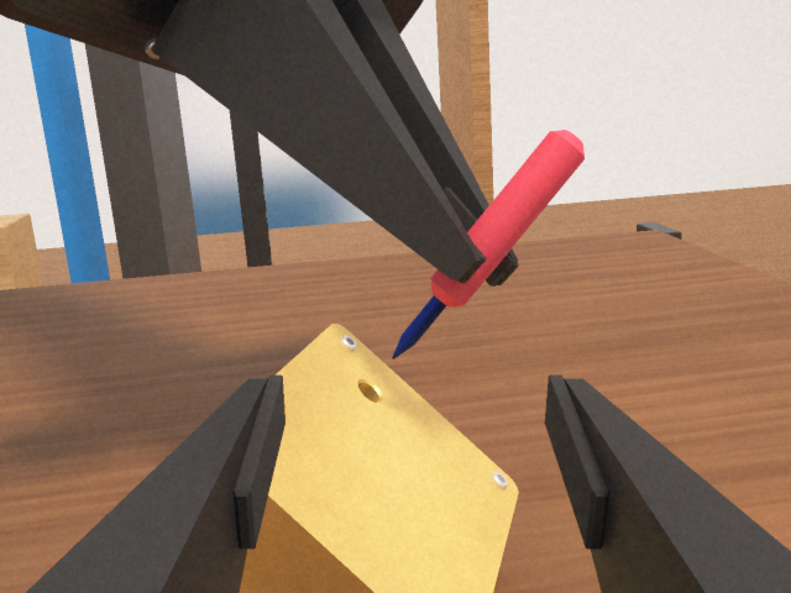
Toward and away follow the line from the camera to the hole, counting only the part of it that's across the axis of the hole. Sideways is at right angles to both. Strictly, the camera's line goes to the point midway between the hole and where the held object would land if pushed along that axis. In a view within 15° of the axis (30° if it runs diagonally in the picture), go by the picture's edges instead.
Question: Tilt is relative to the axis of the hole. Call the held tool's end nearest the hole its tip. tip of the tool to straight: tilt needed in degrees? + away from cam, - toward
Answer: +17°
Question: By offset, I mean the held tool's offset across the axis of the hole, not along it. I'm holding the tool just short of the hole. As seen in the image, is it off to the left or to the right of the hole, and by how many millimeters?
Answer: To the left, 1.1 mm
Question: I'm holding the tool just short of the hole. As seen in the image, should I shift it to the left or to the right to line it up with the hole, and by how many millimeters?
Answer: To the right, 1.1 mm
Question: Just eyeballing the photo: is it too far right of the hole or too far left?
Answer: It's too far left.
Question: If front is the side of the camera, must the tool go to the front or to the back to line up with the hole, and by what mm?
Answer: To the back, 2.1 mm.
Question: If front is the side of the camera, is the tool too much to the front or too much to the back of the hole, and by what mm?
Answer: Too much to the front, 2.1 mm.
